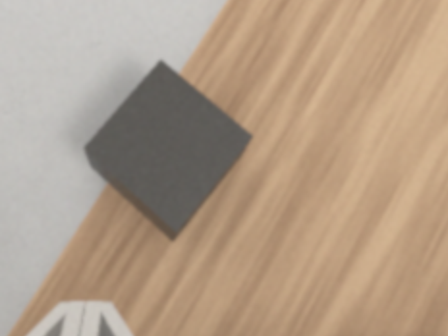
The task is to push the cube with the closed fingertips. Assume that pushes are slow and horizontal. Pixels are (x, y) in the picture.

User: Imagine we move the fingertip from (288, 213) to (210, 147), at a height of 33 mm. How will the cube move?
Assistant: It slides, and turns counterclockwise by about 10° (seen from above).
